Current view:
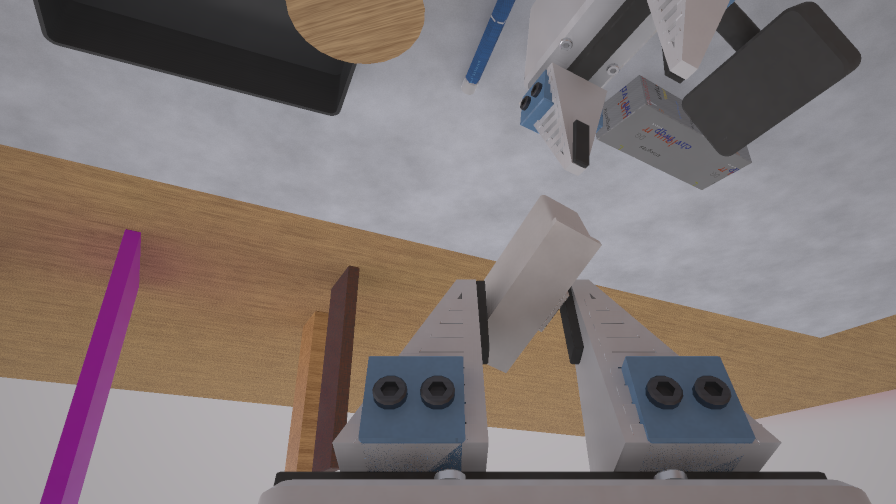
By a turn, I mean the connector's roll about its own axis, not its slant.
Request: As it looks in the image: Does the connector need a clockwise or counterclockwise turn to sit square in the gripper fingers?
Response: Counterclockwise
